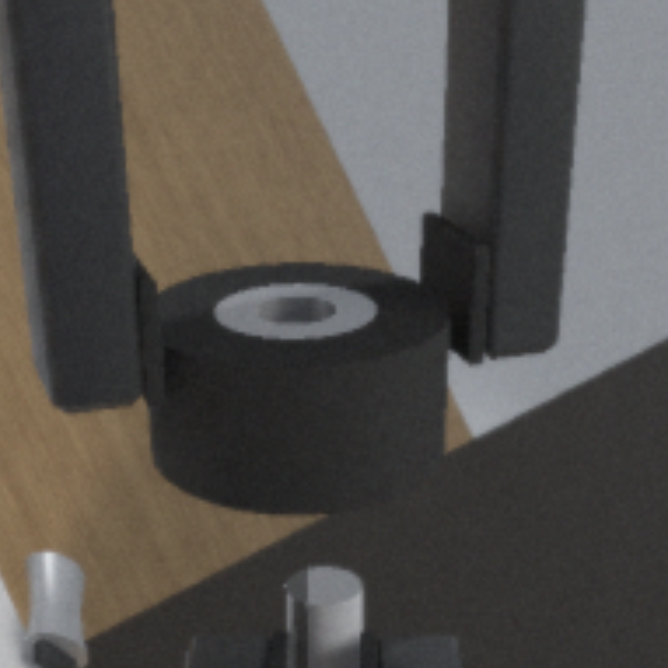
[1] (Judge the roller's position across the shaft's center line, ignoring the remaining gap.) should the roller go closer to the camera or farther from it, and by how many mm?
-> closer to the camera, 9 mm

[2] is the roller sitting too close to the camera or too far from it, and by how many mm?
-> too far from the camera, 9 mm

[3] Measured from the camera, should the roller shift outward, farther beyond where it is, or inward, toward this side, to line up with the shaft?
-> Inward

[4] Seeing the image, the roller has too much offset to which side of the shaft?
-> The left

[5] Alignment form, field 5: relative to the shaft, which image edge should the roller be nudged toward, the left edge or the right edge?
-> Right edge
